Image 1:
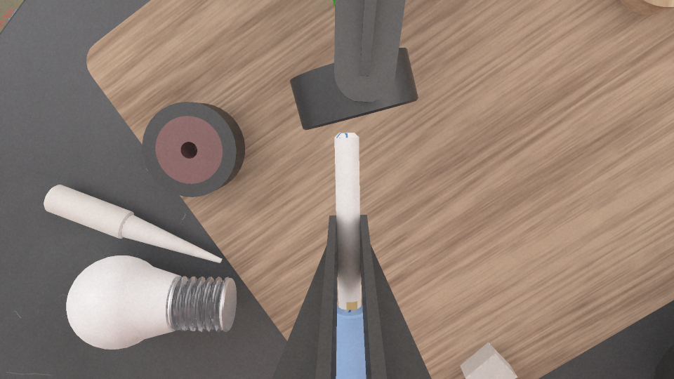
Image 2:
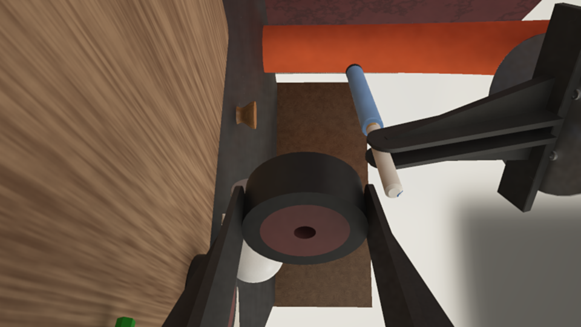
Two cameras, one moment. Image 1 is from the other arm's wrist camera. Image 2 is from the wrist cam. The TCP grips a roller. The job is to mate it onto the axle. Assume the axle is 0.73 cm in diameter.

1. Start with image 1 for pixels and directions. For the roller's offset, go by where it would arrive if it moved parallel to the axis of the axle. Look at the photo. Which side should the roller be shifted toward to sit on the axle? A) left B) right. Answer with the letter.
A

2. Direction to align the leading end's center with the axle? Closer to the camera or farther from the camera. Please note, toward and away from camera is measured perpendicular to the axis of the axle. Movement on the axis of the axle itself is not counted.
closer

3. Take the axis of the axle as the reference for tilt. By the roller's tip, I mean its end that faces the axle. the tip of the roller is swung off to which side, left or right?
right

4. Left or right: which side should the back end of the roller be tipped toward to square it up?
Right
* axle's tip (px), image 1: [346, 132]
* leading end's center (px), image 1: [360, 115]
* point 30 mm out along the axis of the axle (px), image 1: [344, 27]
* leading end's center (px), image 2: [303, 191]
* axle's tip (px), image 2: [394, 193]
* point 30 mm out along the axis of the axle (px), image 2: [412, 247]
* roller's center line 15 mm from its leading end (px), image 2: [304, 224]
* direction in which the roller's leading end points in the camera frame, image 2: [0.00, -0.72, 0.69]
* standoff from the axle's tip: 5.1 mm
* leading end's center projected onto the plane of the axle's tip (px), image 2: [303, 183]
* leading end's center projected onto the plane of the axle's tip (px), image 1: [360, 129]
